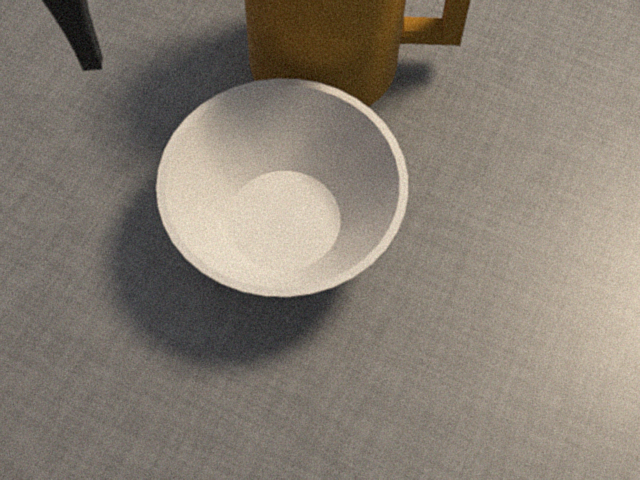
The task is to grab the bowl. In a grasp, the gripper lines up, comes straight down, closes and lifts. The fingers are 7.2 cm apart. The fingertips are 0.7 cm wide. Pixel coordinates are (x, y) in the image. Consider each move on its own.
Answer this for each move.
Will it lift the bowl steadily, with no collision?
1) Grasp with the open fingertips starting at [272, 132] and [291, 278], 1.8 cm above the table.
No
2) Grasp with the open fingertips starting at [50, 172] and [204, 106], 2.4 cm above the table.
No
